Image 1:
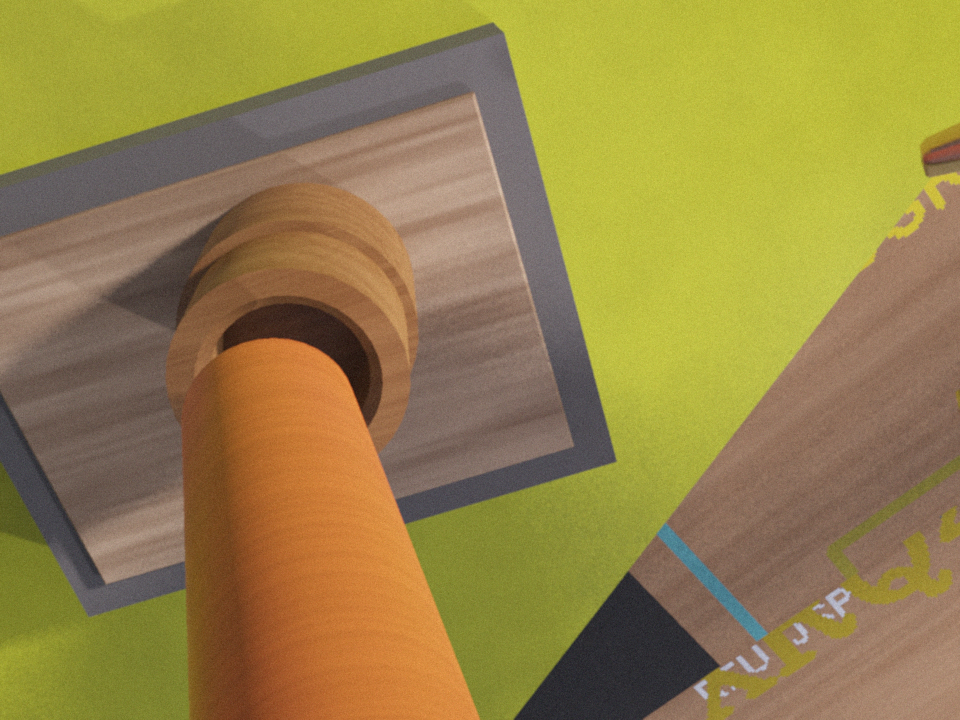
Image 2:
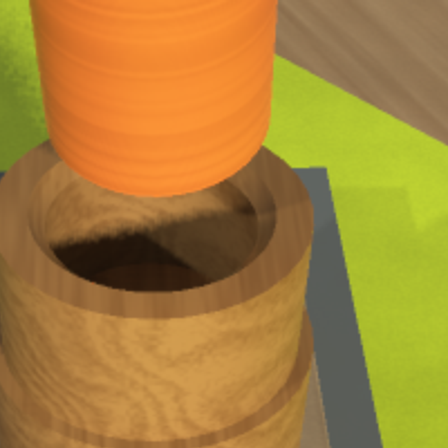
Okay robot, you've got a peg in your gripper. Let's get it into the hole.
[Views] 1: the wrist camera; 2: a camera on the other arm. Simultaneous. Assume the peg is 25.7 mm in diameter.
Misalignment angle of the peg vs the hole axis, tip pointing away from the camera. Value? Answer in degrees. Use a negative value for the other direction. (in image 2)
10

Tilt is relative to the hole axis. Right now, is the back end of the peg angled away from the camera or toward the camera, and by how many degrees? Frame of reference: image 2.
Toward the camera, 10 degrees

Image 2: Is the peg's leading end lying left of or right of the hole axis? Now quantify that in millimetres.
right, 1 mm

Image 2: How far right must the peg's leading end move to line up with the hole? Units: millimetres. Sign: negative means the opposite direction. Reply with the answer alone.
-1

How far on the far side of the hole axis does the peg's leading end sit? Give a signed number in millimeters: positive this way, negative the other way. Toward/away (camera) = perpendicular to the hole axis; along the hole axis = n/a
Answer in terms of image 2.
2
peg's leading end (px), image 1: (270, 417)
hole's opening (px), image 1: (289, 382)
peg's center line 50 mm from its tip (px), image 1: (313, 627)
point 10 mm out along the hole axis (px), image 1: (284, 410)
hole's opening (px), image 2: (152, 210)
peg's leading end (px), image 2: (158, 111)
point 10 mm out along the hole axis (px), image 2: (152, 138)
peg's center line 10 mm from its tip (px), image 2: (155, 40)
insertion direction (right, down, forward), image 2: [-0.01, 0.63, 0.78]
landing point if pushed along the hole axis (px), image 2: (156, 201)
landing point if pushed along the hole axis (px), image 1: (278, 382)
